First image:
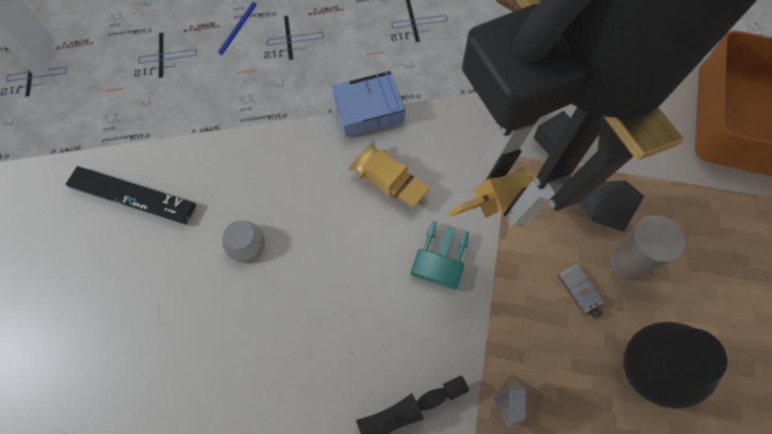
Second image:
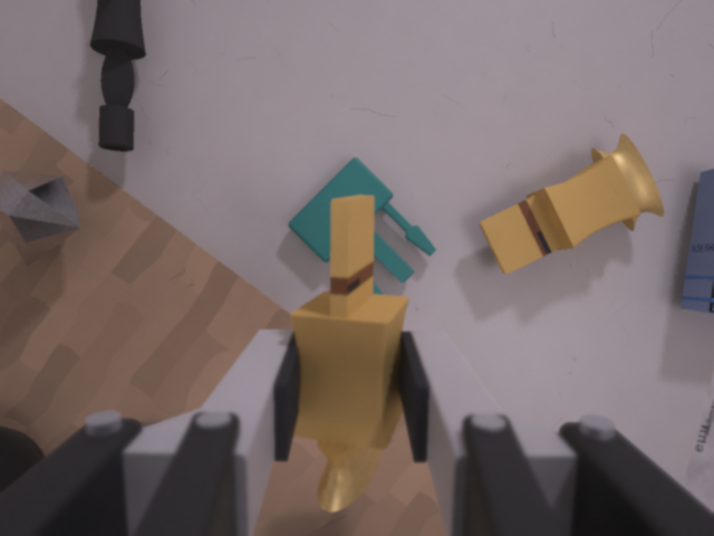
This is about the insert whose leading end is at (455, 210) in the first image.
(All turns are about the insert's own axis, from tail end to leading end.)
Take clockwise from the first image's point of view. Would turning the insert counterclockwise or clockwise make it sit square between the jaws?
counterclockwise
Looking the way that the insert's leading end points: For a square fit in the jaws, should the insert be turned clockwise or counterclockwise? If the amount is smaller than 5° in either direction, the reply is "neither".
clockwise
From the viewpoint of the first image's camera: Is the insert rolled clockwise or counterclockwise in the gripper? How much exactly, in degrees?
16° clockwise
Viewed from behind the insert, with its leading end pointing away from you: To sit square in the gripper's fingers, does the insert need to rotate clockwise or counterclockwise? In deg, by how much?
16° clockwise
